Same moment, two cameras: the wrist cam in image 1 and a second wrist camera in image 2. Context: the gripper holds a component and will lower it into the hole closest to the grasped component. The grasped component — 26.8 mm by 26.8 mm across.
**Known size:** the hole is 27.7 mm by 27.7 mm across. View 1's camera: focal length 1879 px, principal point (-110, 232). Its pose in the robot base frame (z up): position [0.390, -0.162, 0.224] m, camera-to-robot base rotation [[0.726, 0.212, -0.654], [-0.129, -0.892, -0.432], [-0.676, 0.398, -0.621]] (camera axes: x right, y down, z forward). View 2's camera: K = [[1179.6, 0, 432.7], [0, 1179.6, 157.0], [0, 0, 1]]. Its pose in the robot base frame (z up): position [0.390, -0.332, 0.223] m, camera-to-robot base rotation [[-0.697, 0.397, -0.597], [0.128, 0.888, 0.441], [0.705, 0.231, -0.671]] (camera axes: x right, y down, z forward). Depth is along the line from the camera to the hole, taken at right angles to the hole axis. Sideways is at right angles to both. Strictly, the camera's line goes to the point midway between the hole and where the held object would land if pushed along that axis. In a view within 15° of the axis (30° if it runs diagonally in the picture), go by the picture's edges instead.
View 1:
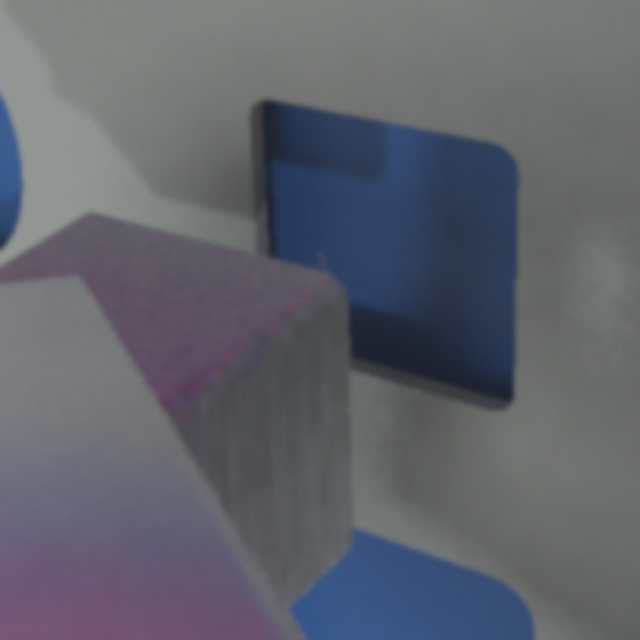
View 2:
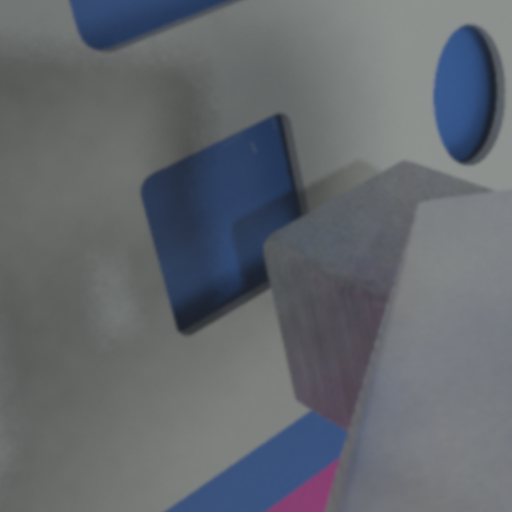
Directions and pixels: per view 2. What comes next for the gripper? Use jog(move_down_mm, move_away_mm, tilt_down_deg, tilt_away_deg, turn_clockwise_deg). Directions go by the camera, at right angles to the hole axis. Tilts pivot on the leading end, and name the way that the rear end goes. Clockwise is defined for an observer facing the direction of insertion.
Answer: jog(-0.3, -0.3, 0, -1, 0)
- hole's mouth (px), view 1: (379, 253)
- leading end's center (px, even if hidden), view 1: (215, 378)
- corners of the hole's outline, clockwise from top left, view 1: (248, 95), (519, 147), (514, 417), (260, 343)
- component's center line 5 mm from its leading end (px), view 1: (181, 404)
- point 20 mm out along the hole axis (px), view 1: (262, 345)
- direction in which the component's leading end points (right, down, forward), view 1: [0.68, -0.39, 0.62]
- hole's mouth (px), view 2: (234, 223)
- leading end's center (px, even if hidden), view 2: (352, 279)
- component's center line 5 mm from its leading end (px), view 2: (377, 290)
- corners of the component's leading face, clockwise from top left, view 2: (262, 240), (407, 158), (429, 312), (297, 402)
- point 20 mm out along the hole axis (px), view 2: (318, 261)
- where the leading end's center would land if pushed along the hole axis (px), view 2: (235, 225)
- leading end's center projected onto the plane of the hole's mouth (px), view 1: (379, 249)
